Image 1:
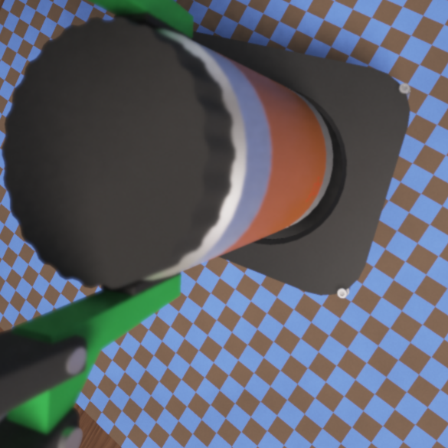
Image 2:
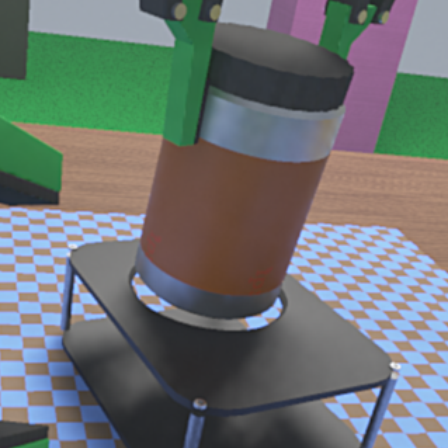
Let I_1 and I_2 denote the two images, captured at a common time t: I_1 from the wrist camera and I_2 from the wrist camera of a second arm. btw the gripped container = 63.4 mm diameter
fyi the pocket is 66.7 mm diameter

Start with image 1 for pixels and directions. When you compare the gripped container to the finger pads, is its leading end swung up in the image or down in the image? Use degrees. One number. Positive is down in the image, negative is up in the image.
0

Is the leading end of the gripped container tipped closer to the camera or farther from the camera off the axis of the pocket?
Closer
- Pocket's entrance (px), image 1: (265, 165)
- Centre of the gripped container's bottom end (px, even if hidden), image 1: (261, 157)
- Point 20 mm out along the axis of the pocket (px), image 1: (251, 165)
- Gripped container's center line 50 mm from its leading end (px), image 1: (203, 155)
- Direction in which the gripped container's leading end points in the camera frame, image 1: [0.43, 0.02, 0.90]
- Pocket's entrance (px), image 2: (208, 287)
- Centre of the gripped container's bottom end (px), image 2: (205, 279)
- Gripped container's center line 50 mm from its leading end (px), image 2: (236, 174)
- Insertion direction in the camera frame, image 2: [-0.13, 0.86, 0.49]
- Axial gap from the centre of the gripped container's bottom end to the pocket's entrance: 5 mm
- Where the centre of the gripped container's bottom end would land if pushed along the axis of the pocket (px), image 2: (203, 289)
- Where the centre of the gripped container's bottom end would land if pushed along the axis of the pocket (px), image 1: (264, 157)
